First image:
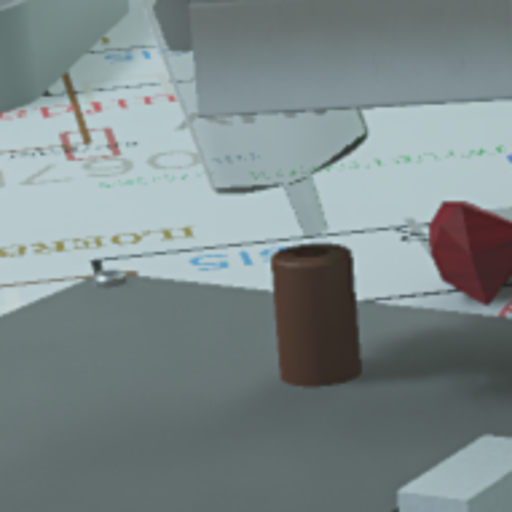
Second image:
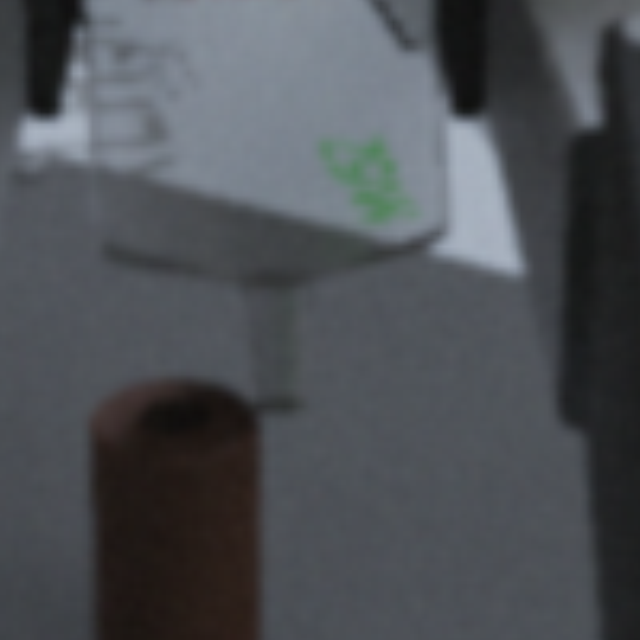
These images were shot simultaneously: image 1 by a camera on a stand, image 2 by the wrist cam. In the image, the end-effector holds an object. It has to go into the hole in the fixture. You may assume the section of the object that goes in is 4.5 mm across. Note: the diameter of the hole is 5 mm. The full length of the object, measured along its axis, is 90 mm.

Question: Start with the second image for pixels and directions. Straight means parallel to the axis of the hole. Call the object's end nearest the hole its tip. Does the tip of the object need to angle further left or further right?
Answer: Further left
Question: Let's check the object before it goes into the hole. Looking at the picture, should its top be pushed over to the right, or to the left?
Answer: Right
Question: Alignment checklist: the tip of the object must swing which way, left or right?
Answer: left
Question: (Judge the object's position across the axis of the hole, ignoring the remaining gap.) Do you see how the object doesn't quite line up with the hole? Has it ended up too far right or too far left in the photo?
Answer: It's ended up too far right.
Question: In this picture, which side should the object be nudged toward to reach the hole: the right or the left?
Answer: It should be nudged toward the left.
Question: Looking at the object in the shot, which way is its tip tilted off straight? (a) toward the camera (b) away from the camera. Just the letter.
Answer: a
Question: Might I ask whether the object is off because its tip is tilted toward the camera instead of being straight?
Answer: Yes
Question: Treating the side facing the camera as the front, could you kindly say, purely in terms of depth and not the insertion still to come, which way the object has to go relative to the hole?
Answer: Toward the back
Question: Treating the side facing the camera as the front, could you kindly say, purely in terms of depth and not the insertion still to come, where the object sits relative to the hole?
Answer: In front of it
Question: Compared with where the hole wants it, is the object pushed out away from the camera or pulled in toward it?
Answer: Pulled in
